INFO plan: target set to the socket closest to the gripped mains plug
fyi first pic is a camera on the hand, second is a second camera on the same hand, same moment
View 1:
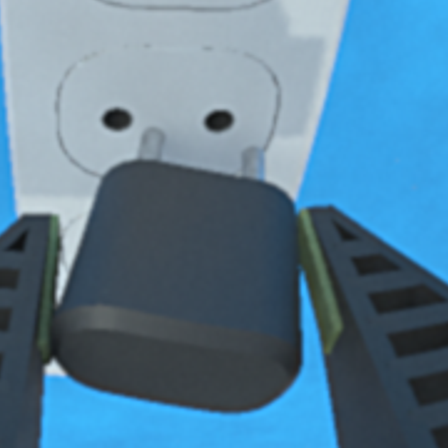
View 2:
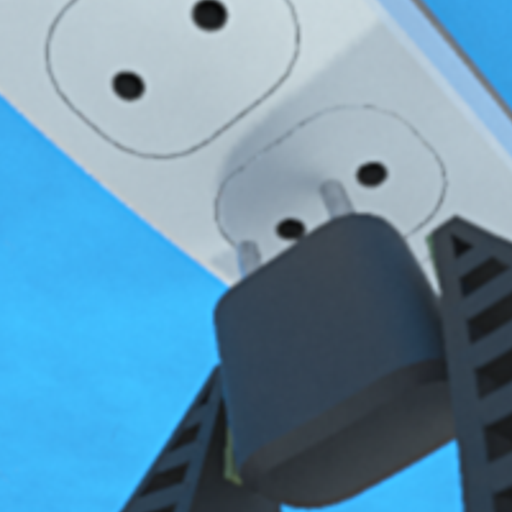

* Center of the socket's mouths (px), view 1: (168, 120)
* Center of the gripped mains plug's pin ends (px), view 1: (203, 144)
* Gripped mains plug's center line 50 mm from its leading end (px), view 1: (172, 370)
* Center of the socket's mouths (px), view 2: (330, 203)
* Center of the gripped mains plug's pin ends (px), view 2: (287, 218)
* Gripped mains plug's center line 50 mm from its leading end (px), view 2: (369, 448)
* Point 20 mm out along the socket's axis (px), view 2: (337, 281)
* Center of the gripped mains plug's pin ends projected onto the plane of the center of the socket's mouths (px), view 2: (287, 210)
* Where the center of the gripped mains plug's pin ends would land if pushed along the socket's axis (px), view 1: (202, 136)
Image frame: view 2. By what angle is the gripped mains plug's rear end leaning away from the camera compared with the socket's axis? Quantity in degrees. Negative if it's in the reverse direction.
-3
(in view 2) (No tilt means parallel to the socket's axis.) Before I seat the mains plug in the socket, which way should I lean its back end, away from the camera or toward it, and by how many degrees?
Away from the camera, by 3 degrees.
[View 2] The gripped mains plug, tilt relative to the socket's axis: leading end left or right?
Left
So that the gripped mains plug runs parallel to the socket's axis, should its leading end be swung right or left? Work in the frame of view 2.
Right
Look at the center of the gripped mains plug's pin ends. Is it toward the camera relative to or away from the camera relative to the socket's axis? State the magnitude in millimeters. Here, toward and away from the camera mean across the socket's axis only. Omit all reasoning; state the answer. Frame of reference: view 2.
Away, 1 mm
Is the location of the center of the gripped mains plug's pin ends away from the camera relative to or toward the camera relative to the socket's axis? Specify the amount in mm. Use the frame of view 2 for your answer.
Away, 1 mm
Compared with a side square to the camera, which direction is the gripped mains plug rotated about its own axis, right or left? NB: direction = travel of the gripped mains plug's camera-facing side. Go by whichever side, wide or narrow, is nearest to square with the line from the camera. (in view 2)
Left
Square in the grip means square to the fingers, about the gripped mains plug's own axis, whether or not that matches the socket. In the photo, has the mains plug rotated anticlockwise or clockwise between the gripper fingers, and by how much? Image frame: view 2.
It has rotated 8° clockwise between the fingers.
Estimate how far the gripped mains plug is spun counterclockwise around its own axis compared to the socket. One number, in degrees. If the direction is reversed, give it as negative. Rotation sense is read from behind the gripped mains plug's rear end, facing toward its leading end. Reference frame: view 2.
-5
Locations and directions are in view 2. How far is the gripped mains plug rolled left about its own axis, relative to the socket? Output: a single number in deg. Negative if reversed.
-5
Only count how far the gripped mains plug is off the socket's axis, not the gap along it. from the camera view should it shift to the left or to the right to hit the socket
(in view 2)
to the right
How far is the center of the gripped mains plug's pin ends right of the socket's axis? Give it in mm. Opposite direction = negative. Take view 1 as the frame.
+6
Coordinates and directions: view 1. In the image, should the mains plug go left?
Yes
